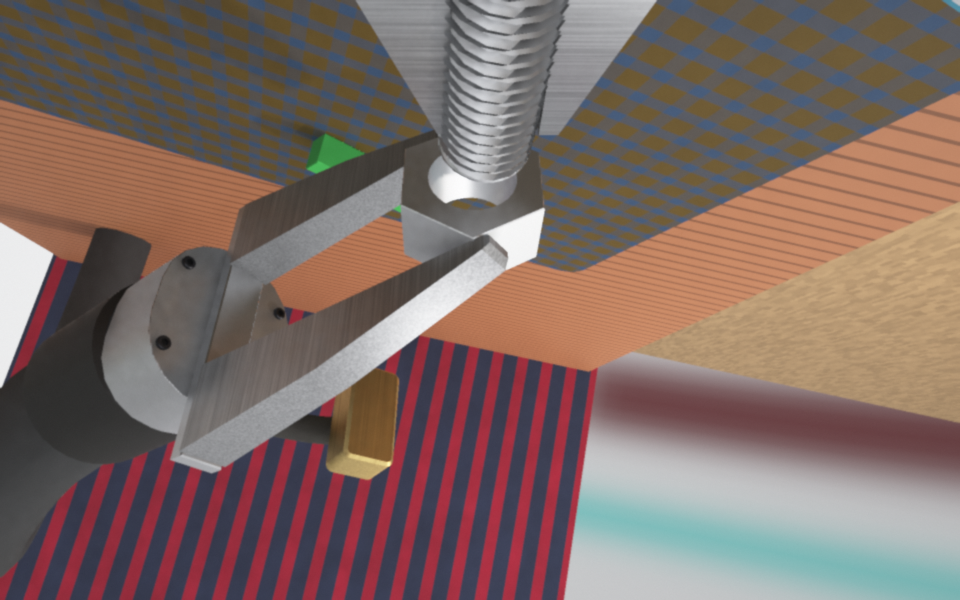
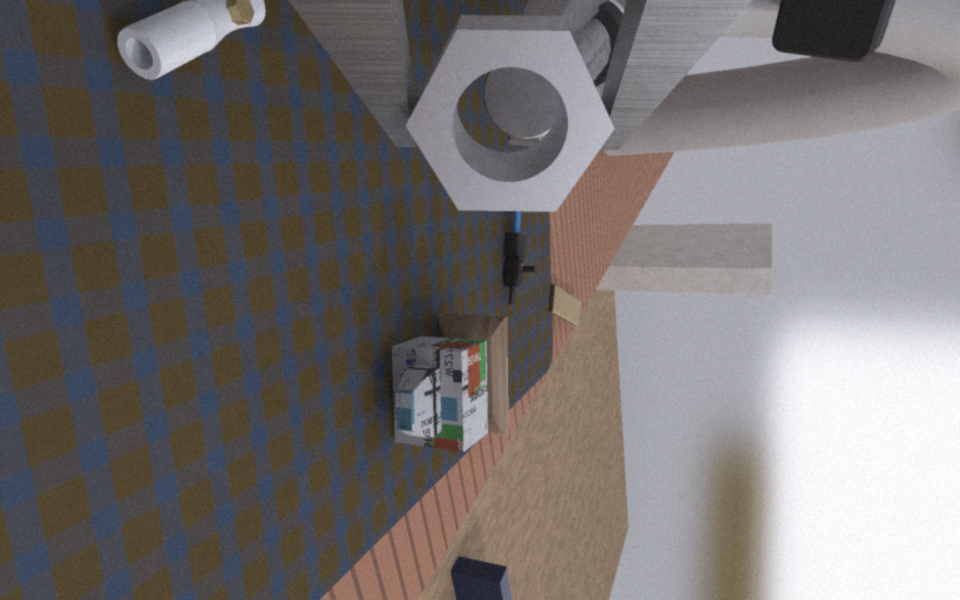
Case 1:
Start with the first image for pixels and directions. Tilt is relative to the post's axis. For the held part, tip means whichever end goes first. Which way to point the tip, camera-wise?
Toward the camera.

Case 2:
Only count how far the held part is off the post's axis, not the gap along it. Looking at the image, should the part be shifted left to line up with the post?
No

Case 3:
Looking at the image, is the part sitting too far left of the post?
Yes

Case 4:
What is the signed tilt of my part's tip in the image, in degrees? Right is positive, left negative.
-3°

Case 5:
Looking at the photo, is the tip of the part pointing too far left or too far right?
It's pointing too far left.

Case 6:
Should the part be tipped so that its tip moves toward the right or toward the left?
Its tip should move toward the right.
